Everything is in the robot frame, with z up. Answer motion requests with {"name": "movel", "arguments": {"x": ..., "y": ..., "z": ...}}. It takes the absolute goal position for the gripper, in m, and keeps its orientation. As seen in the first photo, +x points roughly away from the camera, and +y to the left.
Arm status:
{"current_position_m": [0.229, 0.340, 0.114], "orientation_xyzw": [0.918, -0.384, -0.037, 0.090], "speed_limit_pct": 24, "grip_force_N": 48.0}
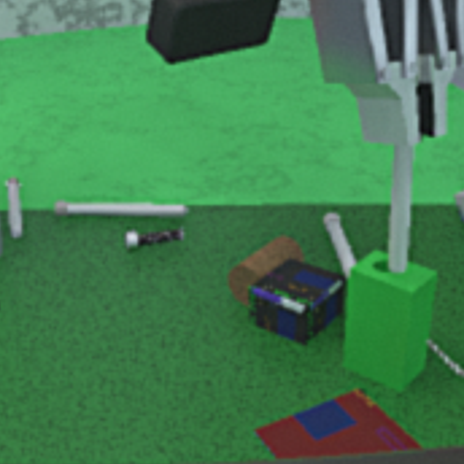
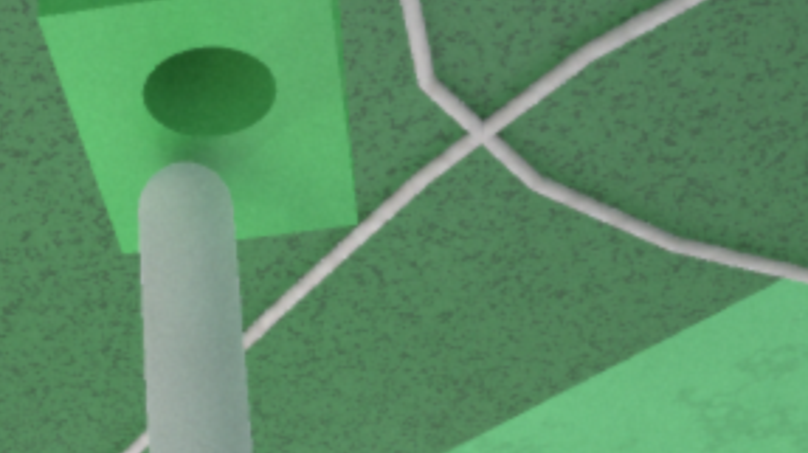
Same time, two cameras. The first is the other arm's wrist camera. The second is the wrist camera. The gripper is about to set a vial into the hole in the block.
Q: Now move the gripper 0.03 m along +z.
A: {"name": "movel", "arguments": {"x": 0.229, "y": 0.340, "z": 0.144}}
